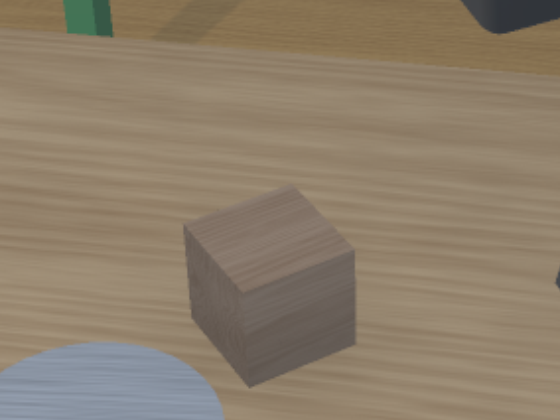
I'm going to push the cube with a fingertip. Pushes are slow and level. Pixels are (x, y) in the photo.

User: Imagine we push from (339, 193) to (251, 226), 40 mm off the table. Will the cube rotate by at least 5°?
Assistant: Yes.

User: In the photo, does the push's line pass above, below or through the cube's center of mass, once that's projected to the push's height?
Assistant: Above it

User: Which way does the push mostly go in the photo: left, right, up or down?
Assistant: left
